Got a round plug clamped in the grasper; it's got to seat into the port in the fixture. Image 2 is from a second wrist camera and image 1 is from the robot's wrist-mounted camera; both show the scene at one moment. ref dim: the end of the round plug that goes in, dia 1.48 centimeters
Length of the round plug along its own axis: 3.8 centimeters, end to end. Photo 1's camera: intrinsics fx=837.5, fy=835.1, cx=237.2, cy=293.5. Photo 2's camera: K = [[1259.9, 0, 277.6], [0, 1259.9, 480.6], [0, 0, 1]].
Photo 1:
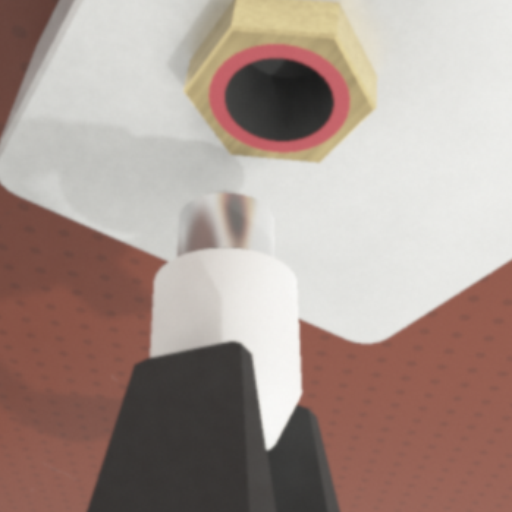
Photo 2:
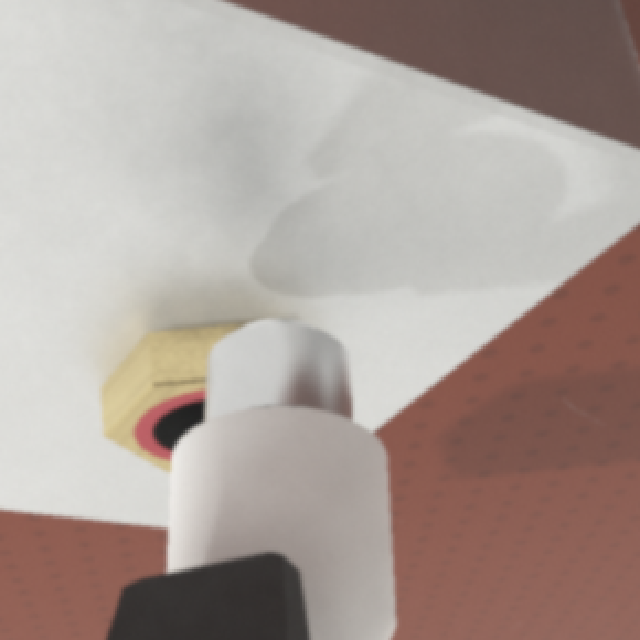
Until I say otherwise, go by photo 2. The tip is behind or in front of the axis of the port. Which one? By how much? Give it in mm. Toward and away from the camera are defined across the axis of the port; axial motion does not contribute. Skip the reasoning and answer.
in front, 20.6 mm
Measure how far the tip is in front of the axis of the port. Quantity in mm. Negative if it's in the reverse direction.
+20.6
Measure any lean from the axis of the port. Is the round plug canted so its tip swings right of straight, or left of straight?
Right
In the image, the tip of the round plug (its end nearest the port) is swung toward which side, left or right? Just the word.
right
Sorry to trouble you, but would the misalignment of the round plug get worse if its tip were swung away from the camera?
Yes
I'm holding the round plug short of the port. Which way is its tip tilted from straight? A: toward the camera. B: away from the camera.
B
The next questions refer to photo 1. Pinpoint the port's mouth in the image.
(278,101)
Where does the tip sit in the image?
(225,209)
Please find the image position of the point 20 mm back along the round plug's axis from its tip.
(225,322)
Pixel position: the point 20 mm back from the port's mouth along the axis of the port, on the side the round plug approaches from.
(265,211)
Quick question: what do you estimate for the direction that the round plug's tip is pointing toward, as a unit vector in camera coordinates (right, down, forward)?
[0.00, -0.87, 0.50]
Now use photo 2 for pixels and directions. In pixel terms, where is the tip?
(279,348)
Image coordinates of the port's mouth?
(215,427)
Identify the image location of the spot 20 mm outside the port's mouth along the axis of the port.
(233,585)
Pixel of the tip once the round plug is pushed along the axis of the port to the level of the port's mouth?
(276,329)
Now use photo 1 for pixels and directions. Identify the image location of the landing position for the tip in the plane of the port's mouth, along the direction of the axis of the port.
(227,198)
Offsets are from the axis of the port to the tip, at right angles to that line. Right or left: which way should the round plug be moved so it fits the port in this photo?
right
